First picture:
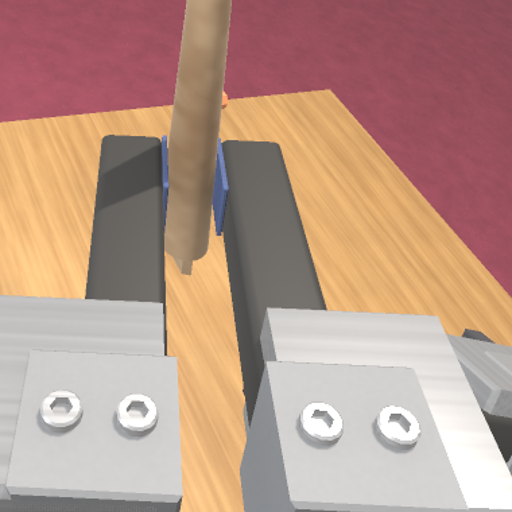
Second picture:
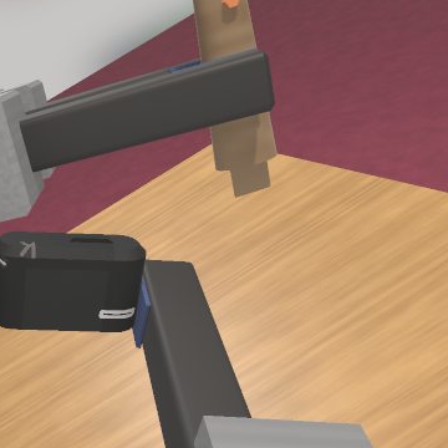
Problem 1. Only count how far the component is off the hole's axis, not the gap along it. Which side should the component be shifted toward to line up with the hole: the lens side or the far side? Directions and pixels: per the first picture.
the lens side
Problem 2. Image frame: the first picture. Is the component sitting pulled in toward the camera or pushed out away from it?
Pushed out away from the camera, 23.1 mm.
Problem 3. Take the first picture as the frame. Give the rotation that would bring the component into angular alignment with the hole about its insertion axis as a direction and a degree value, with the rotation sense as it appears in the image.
clockwise 7.8 deg
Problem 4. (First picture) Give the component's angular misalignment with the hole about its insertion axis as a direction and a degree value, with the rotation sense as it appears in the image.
anticlockwise 7.8 deg
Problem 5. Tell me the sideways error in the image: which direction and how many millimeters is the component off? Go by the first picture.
Left, 36.9 mm
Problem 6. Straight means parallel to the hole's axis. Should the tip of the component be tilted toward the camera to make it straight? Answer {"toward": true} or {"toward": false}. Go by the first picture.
{"toward": true}
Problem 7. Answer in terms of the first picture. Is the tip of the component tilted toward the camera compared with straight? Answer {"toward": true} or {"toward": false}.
{"toward": false}
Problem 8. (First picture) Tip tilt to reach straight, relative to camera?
20.7° toward the camera.
